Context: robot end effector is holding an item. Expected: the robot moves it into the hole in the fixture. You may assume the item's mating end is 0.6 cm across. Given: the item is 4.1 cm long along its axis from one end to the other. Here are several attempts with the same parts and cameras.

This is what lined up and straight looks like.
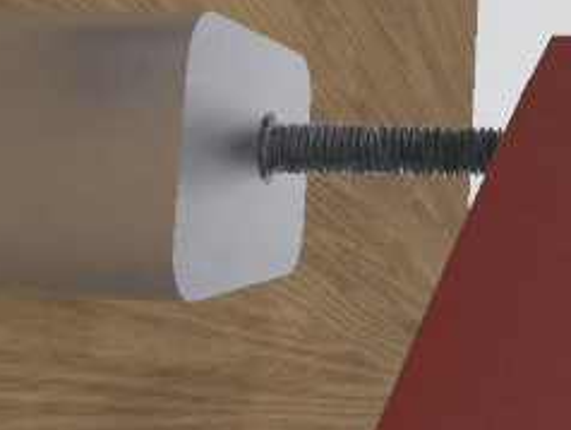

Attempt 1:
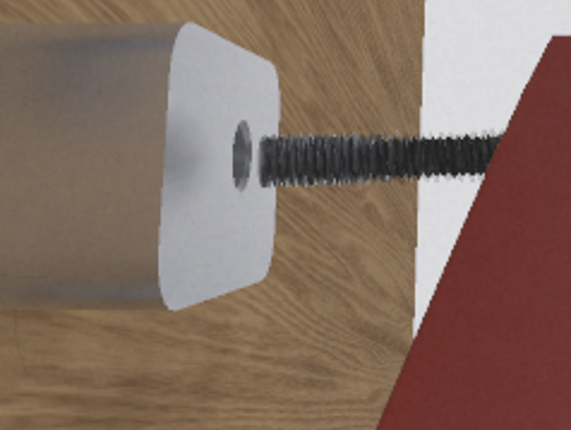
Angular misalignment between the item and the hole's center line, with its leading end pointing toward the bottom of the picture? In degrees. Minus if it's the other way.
1.5

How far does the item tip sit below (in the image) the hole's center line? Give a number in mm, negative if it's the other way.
0.6
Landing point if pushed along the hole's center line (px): [228, 161]

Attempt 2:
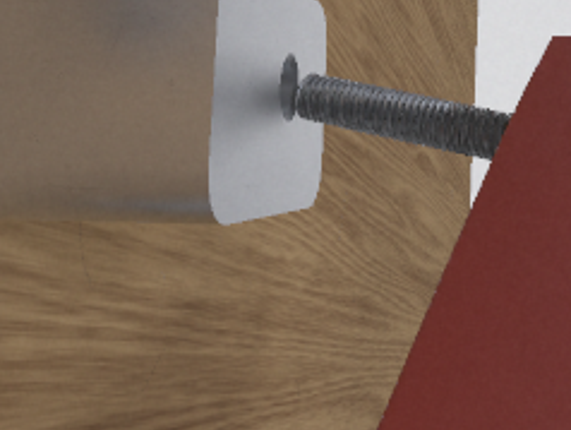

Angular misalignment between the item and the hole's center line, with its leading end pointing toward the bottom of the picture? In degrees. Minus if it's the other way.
-9.4

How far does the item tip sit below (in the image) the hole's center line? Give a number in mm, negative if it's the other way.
1.0
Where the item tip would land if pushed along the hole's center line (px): [299, 95]

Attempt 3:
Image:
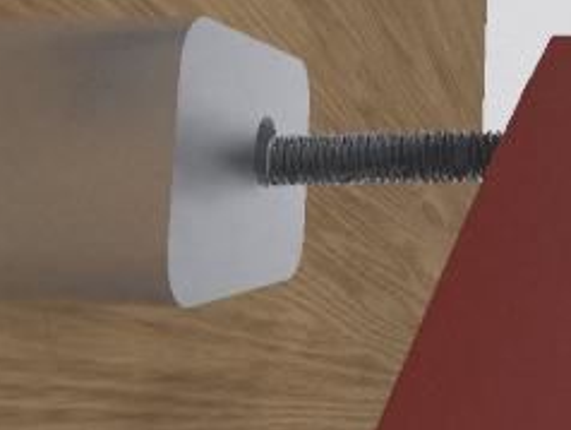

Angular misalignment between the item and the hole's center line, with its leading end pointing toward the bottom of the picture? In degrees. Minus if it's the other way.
1.6

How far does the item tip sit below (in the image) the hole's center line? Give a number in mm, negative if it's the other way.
0.9
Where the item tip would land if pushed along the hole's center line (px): [269, 160]
